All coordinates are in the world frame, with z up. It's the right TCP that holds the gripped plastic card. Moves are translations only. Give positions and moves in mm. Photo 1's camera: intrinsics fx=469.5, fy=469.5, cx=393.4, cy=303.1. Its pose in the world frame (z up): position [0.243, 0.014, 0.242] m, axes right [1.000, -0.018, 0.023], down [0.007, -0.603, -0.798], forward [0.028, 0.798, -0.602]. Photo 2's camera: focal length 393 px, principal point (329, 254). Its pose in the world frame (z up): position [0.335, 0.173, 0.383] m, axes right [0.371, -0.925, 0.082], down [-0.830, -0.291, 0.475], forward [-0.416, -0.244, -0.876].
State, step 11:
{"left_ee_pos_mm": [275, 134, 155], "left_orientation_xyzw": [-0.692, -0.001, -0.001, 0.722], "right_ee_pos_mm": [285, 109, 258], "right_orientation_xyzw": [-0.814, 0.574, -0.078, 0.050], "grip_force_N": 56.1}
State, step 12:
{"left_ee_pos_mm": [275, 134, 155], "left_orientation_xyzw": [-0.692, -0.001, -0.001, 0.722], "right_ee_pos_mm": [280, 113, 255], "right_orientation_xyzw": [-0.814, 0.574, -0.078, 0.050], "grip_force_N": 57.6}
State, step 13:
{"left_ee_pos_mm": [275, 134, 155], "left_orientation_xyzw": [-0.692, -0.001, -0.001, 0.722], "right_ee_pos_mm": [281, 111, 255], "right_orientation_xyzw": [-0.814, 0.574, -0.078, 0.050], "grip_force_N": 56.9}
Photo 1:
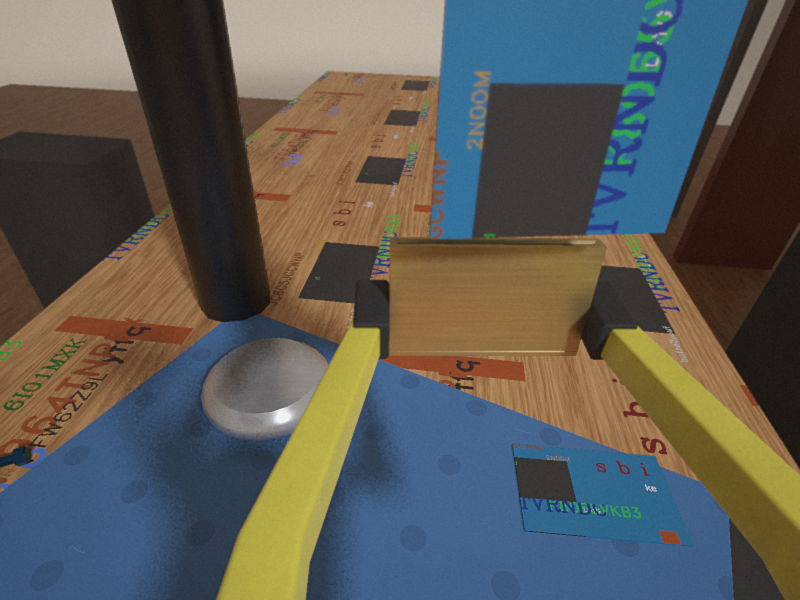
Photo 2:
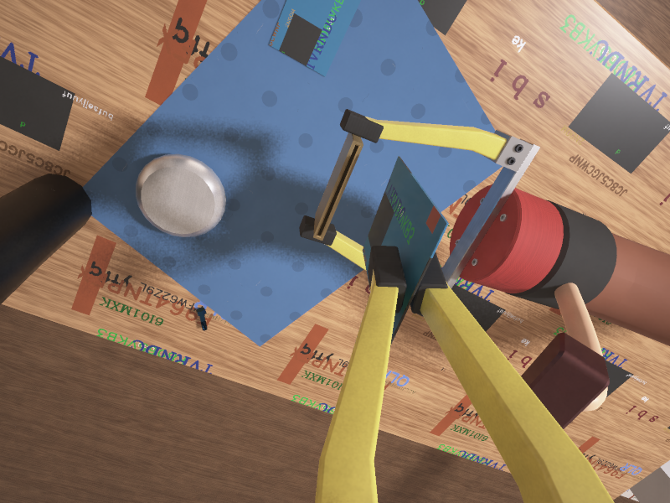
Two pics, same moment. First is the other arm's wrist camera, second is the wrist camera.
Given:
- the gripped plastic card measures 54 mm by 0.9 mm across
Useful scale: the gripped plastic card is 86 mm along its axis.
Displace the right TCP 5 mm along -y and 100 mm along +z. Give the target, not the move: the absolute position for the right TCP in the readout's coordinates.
[281, 106, 355]
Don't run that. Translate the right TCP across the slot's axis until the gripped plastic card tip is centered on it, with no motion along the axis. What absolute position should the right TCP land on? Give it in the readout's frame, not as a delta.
[275, 133, 253]
